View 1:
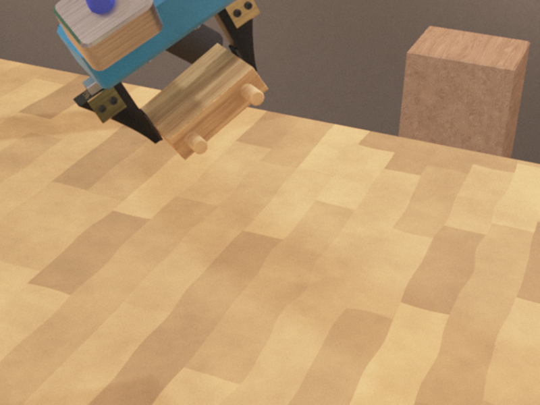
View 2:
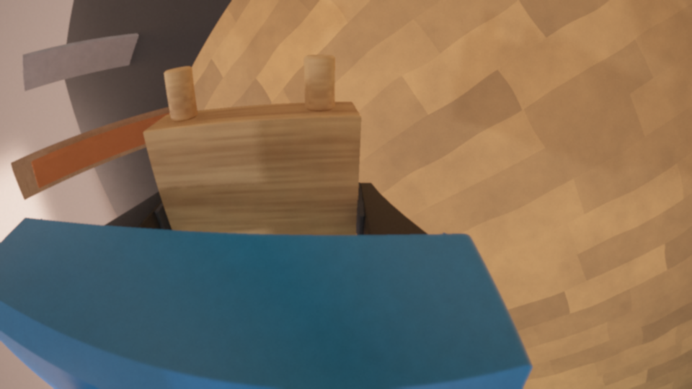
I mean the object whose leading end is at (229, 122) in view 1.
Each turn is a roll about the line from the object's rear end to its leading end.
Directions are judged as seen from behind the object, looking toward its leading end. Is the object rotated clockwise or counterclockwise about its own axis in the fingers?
Clockwise
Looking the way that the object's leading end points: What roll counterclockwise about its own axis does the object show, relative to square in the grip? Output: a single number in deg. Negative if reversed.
-5
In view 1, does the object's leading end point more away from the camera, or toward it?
Toward
